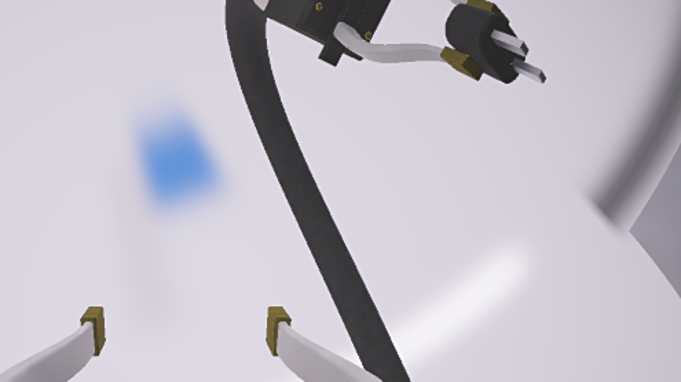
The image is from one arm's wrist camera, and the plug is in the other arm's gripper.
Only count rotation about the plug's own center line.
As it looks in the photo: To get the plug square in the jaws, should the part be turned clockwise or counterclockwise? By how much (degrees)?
Counterclockwise, 4 degrees
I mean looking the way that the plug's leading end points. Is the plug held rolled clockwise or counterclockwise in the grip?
Counterclockwise
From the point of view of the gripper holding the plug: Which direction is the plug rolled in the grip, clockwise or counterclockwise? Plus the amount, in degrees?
Counterclockwise, 4 degrees
